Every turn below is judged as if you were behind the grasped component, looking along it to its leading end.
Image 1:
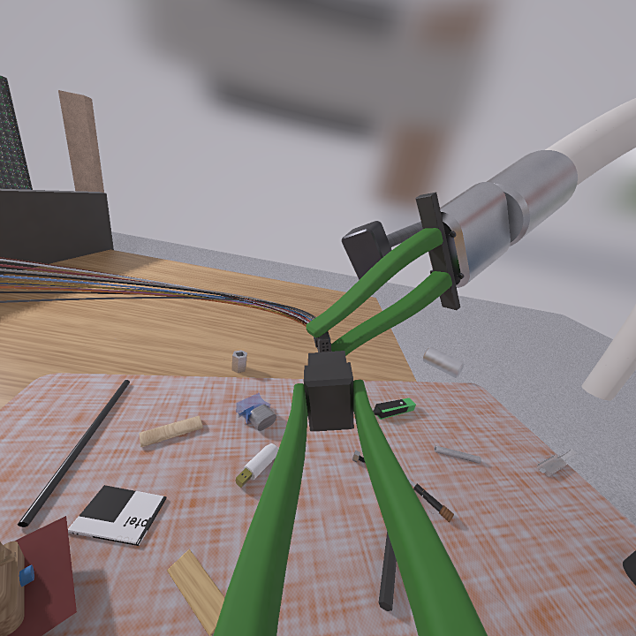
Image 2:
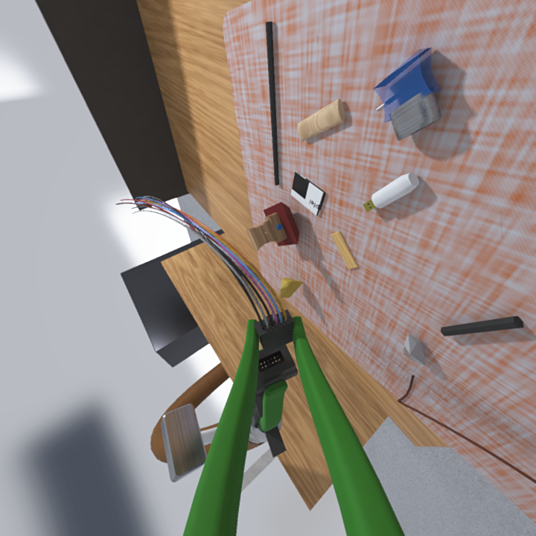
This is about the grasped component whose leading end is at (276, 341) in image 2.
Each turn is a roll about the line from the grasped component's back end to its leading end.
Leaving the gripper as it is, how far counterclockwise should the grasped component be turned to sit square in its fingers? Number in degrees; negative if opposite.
-20
